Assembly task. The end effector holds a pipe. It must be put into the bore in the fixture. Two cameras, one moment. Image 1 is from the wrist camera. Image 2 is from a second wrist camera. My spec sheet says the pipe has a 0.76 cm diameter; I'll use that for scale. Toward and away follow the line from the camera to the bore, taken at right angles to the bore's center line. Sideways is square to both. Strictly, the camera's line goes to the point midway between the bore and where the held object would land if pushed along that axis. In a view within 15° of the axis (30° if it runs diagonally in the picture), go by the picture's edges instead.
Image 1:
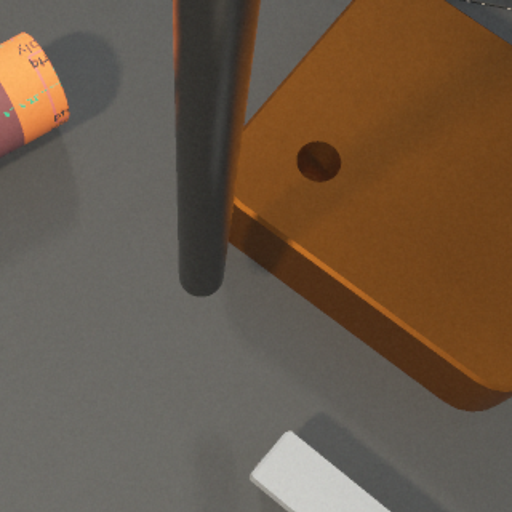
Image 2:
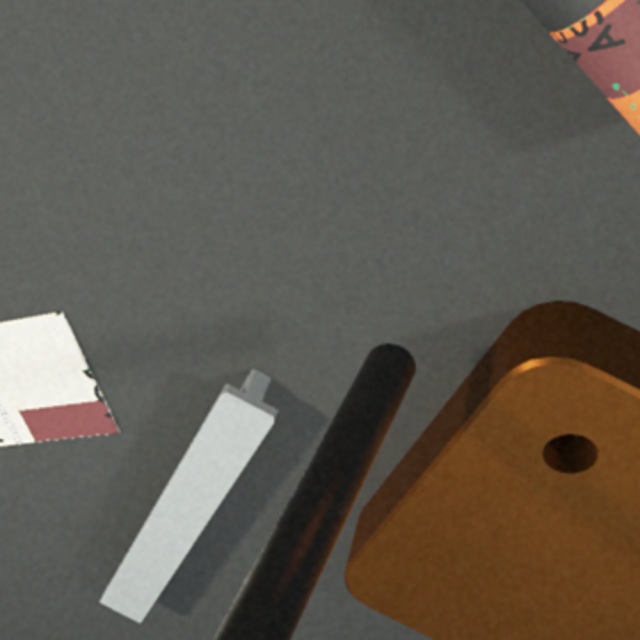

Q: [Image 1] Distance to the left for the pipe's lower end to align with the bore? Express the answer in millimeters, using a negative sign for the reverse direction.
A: -11.1

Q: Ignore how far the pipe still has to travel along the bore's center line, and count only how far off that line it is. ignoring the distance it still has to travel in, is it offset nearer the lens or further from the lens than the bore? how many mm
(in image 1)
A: nearer the lens, 30.0 mm

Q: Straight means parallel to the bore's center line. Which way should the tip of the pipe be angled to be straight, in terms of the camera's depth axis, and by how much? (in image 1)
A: Toward the camera, 6°

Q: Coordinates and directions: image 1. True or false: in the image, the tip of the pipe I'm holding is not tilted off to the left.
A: True

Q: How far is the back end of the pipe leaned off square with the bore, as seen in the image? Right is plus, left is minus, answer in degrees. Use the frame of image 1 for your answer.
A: -4°
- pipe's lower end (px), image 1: (201, 275)
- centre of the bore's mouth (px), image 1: (318, 161)
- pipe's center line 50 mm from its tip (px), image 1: (207, 163)
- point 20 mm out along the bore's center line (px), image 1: (346, 104)
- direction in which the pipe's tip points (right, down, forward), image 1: [0.10, 0.17, 0.98]
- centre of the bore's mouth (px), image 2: (570, 454)
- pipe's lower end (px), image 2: (390, 365)
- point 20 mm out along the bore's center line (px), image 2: (564, 543)
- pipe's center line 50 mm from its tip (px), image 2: (282, 578)
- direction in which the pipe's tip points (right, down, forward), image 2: [0.43, -0.59, 0.68]
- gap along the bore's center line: 3.7 mm
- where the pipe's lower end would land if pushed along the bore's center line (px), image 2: (394, 351)
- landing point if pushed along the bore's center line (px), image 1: (198, 282)

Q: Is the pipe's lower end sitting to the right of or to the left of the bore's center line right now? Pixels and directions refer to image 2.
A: left
